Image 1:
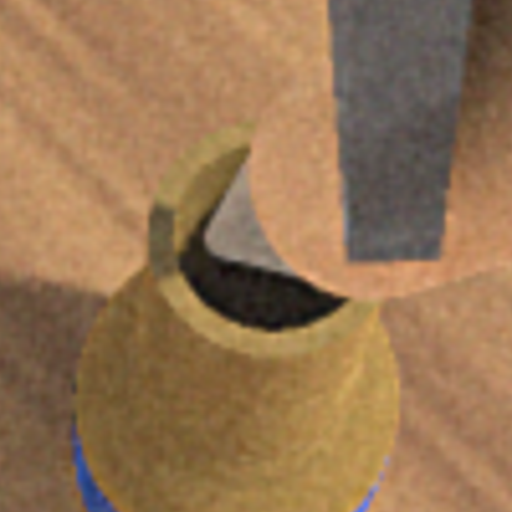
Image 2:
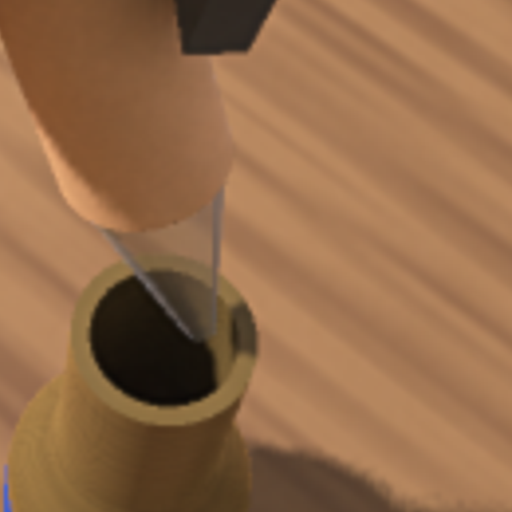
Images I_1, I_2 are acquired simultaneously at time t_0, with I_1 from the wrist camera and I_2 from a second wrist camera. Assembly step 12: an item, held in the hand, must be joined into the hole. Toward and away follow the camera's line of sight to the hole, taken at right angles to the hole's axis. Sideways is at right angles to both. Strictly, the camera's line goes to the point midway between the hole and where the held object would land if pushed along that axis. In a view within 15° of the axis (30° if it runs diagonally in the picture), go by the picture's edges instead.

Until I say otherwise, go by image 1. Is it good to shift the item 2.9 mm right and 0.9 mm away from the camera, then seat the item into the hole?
Not yet. Swing the item's tail end 16.5° left and 7.7° away from the camera, pivoting on its bottom. Then make that move, and guide it straight in.
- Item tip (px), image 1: [223, 238]
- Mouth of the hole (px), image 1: [272, 236]
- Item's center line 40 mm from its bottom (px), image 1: [483, 126]
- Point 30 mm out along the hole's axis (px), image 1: [314, 46]
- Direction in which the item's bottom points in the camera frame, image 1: [-0.32, 0.10, 0.94]
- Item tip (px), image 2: [201, 329]
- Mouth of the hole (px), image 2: [163, 337]
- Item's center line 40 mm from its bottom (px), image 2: [99, 23]
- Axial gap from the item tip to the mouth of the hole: 0.5 mm
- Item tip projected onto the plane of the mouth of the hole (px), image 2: [200, 331]
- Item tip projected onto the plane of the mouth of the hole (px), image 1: [223, 241]
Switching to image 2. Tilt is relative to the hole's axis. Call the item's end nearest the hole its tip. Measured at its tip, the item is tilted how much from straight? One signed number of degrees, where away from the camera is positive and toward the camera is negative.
-4.7°
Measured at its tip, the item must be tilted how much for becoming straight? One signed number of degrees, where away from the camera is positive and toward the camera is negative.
+4.7°
